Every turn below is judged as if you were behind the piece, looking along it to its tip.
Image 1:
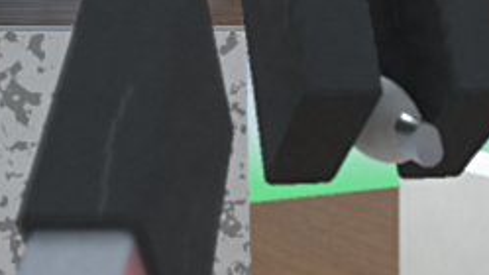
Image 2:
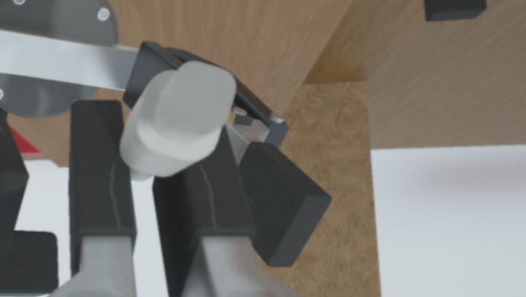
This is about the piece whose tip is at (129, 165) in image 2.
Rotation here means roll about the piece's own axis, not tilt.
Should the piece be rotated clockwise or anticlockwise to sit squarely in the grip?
Anticlockwise

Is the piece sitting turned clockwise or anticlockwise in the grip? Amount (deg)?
Clockwise, 17 deg
